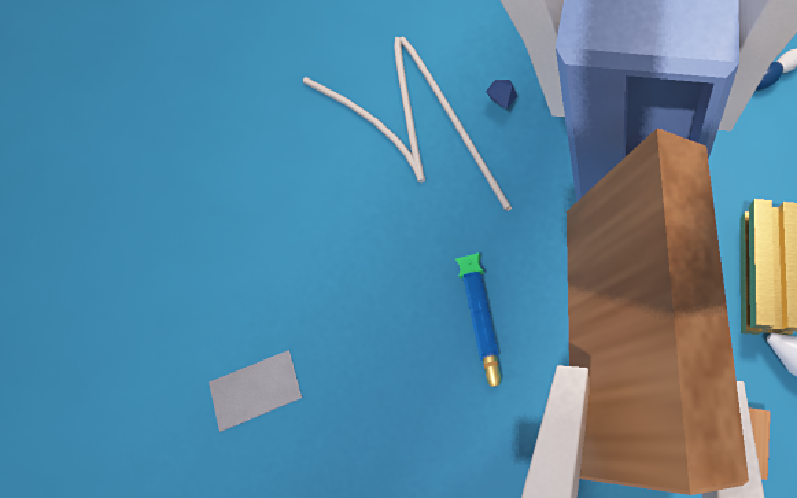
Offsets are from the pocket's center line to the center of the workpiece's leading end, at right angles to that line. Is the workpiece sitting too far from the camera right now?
No

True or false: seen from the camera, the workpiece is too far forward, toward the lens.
True

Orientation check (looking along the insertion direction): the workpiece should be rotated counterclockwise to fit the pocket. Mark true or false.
True

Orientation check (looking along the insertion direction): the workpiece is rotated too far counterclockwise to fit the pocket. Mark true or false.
False

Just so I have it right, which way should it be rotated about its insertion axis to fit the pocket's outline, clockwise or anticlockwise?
Anticlockwise

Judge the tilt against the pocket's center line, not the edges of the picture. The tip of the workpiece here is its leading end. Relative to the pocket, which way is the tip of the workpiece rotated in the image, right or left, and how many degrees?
Left, 8 degrees

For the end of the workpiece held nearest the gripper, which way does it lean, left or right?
right

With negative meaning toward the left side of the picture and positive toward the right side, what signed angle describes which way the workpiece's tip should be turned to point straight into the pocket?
+8°

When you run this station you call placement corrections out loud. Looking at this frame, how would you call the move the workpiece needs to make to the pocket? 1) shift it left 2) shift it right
2

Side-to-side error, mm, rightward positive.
-6.7 mm

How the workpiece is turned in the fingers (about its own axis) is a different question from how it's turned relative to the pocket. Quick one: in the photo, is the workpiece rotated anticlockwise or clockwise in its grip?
It's rotated clockwise in its grip.

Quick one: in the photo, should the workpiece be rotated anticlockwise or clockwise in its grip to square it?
It should be rotated anticlockwise in its grip.

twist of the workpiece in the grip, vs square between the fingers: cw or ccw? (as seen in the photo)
cw

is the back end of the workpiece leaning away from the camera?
yes

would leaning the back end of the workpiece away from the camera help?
no

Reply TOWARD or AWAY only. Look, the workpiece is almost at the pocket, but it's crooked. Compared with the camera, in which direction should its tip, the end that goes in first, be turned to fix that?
AWAY
